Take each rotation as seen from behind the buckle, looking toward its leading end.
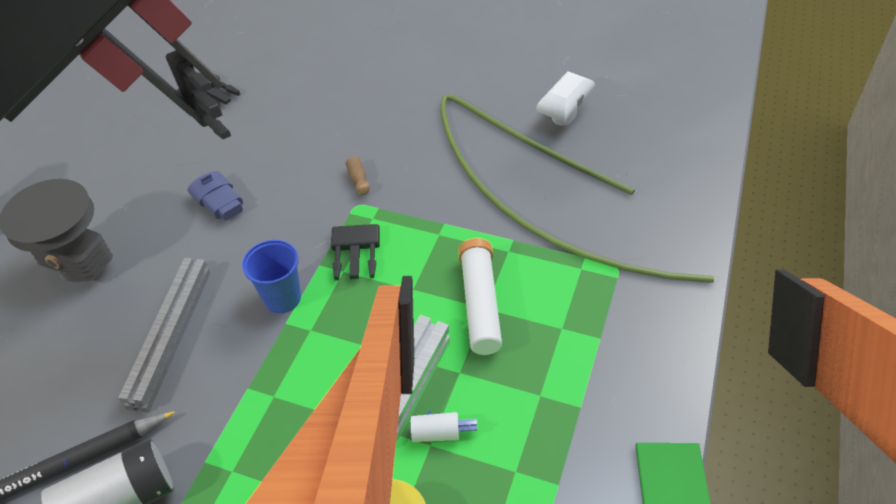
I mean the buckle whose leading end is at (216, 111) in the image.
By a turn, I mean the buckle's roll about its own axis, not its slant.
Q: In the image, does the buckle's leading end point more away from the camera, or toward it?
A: toward
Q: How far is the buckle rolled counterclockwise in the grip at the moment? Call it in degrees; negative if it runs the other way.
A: +24.5
